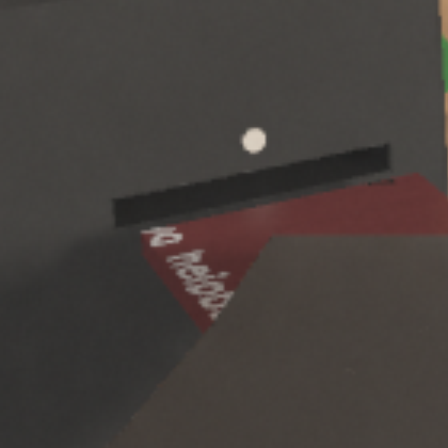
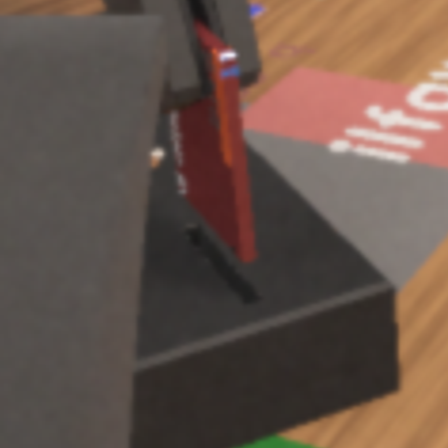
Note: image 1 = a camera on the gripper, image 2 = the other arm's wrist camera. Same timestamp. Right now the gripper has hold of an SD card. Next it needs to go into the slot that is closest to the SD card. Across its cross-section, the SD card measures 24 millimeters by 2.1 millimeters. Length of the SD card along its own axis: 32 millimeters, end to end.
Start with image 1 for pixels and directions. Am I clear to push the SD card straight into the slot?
Yes. It's lined up and straight, so guide it straight in.
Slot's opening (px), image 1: (257, 185)
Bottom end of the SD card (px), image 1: (284, 211)
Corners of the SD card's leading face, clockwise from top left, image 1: (139, 231), (417, 171), (418, 194), (142, 254)
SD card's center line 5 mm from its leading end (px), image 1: (305, 233)
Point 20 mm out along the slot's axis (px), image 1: (344, 272)
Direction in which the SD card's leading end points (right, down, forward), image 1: [-0.51, -0.33, 0.79]
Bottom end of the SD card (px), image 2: (216, 224)
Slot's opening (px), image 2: (220, 262)
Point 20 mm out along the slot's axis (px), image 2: (207, 143)
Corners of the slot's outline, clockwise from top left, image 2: (181, 228), (197, 224), (261, 298), (245, 304)
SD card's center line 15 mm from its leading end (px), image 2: (206, 134)
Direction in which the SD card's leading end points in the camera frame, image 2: [0.07, 0.88, 0.47]
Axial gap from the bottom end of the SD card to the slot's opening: 7 mm
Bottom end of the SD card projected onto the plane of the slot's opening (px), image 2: (220, 262)
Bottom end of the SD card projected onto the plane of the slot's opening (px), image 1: (258, 185)
